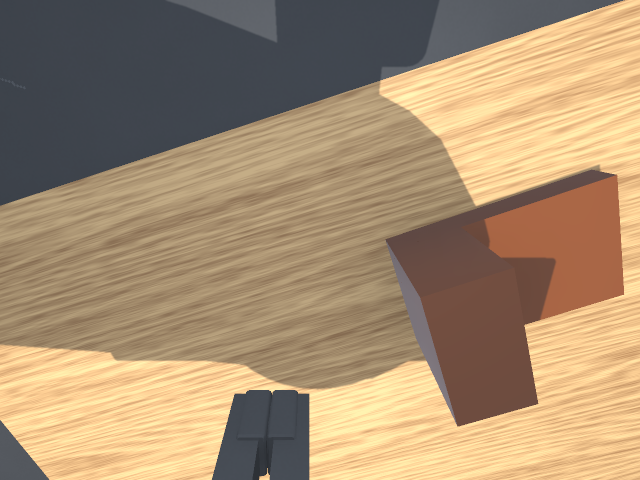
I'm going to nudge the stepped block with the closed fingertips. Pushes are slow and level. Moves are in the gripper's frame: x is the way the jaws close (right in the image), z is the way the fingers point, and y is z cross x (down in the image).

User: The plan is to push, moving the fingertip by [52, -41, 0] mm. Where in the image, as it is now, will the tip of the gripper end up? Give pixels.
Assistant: [465, 289]

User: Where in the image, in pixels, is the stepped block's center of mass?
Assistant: [483, 291]

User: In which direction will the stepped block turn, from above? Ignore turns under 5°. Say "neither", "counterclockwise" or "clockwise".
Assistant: clockwise

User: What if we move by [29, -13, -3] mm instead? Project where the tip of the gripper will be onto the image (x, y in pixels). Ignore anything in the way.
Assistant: [372, 380]

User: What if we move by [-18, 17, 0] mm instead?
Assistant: [217, 450]
